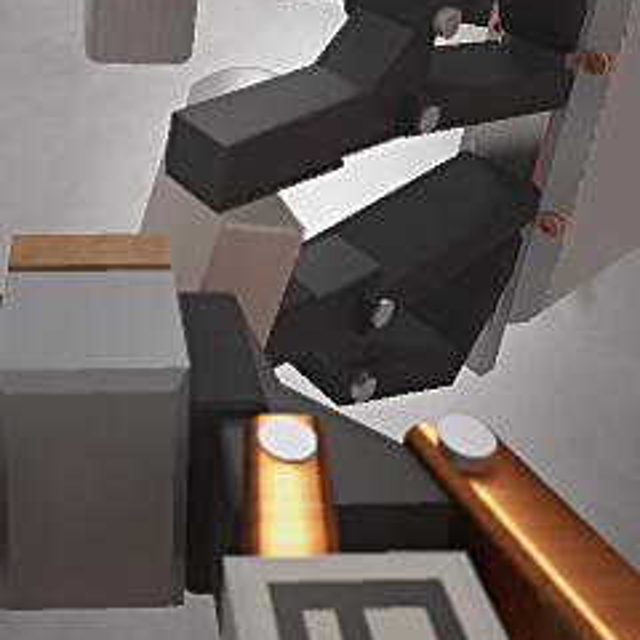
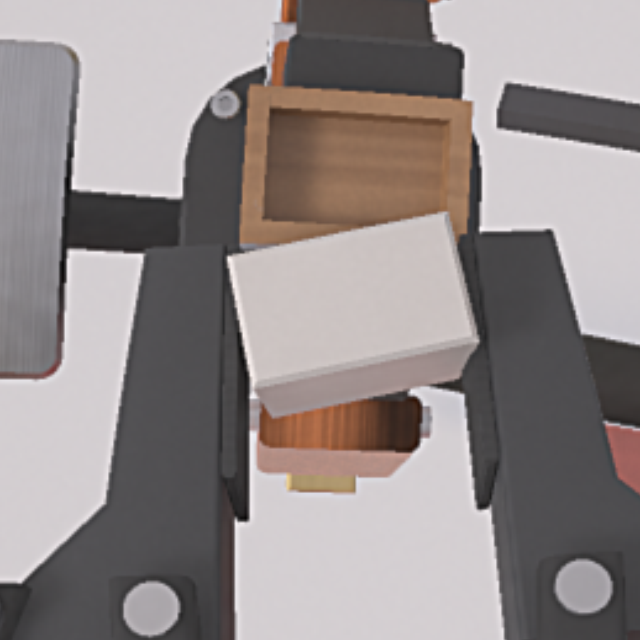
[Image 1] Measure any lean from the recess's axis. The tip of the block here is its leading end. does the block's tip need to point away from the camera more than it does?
no

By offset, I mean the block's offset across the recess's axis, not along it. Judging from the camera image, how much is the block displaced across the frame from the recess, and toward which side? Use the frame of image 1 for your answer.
19.3 mm toward the right

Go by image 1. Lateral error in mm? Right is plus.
19.3 mm

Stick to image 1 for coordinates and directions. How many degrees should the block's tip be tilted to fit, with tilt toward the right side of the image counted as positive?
-12°

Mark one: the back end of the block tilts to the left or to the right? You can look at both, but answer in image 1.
left
